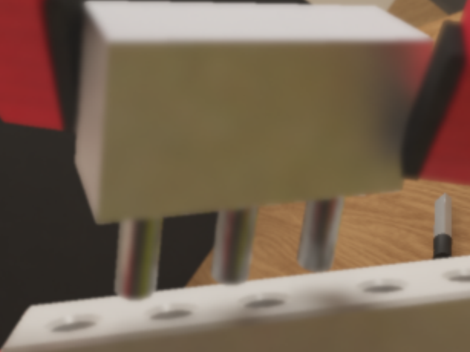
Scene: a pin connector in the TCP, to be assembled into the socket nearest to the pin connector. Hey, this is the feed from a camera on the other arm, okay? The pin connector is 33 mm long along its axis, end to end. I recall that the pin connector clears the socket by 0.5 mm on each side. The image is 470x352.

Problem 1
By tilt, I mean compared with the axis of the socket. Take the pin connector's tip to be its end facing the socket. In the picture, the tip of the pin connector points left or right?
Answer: left

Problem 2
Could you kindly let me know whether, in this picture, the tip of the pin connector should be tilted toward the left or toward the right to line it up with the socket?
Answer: The tip should be tilted toward the right.

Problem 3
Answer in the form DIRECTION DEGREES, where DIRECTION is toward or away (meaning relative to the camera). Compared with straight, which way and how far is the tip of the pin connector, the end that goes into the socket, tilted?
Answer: away 23

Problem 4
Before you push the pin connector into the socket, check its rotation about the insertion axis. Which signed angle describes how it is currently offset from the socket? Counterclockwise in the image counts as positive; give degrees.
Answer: +15°

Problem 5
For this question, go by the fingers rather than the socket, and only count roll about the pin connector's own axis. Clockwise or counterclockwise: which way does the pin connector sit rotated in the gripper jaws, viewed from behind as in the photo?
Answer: Counterclockwise

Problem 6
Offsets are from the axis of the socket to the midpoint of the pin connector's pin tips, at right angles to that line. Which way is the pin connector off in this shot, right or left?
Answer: It's off to the right.

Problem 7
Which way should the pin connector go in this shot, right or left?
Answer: It should go left.

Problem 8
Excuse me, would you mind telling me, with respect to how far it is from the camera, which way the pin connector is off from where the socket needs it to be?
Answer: Too near the camera

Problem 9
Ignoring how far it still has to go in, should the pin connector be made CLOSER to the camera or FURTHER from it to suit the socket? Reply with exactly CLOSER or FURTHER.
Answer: FURTHER
